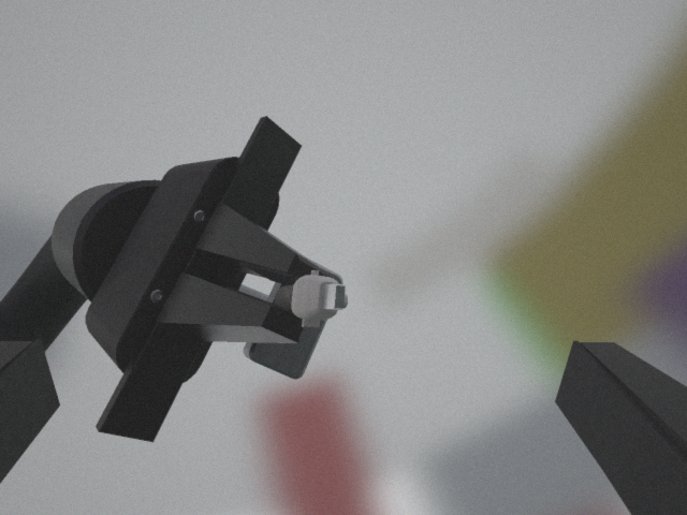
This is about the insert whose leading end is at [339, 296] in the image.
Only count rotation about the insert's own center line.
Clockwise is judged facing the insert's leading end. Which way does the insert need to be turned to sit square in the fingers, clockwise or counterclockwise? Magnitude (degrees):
clockwise, 19 degrees
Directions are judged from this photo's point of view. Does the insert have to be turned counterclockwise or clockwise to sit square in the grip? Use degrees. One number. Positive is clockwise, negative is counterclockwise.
19
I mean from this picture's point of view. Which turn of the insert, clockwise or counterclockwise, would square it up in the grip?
clockwise
